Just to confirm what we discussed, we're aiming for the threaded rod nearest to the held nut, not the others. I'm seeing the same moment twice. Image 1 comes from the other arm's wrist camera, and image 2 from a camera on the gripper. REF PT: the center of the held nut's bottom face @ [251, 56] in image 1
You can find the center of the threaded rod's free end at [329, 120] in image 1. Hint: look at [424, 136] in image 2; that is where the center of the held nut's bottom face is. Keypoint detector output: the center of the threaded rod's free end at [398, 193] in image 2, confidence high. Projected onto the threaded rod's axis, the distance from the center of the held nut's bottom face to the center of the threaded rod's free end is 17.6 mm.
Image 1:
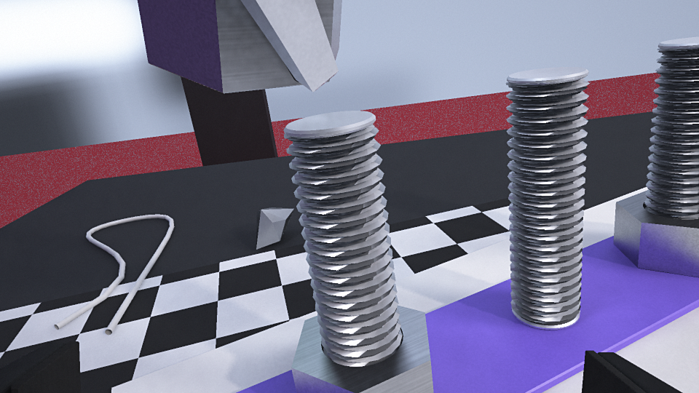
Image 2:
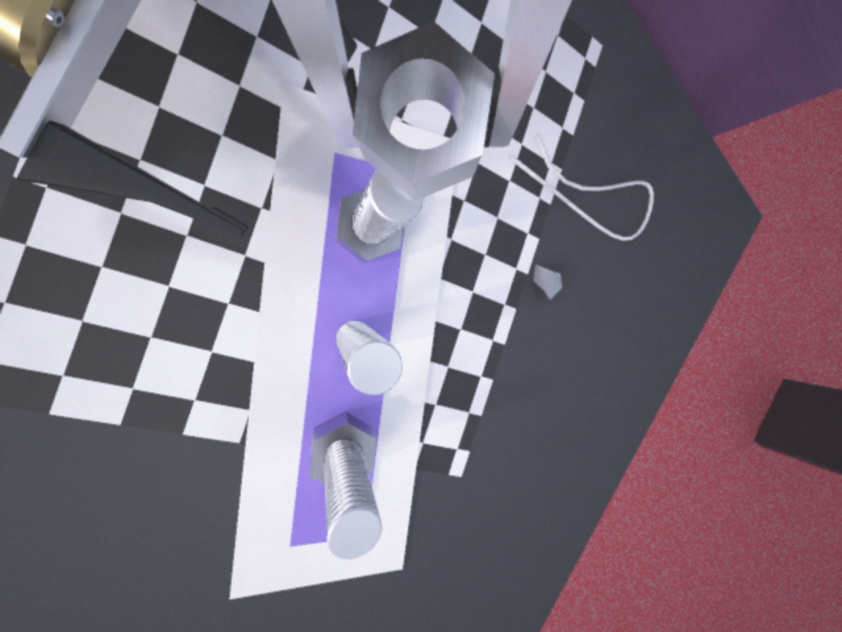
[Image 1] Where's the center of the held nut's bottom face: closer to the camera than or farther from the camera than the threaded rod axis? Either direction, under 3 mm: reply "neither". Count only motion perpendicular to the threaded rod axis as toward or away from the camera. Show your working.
Image 1: lower end at [251, 56], threaded rod at [329, 120]
Image 2: lower end at [424, 136], threaded rod at [398, 193]
Let g be the gap along the axis, d the offset away from image 1's camera, and s the offset to the right in image 1
s ≈ -15.7 mm
In image 1 it looks 16.9 mm out along the axis: 0.98 g + 0.17 d + 0.01 s = 16.9
In image 2 it looks -5.5 mm across the axis (right is positive): 0.97 d + 0.24 s = -5.5
Solving: g = 17.7 mm, d = -1.8 mm
=> neither
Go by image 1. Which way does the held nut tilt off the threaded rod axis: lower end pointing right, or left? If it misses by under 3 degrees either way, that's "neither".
left
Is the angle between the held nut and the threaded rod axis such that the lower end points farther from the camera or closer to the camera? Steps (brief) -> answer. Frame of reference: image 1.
If it were straight, the held nut would be seen about 88° from end-on
It's seen about 71° from end-on
Its top leans 88 - 71 = 17° closer to the camera, so its lower end points farther from the camera
=> farther
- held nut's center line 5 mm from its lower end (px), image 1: [250, 34]
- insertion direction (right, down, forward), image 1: [0.13, 0.93, 0.34]
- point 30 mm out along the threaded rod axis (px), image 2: [420, 165]
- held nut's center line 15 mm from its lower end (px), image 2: [423, 114]
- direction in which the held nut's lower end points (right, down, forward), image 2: [0.00, -0.12, 0.99]
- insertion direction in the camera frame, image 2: [-0.33, -0.09, 0.94]
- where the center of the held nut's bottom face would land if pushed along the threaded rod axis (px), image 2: [410, 156]
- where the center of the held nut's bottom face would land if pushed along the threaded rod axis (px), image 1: [266, 131]
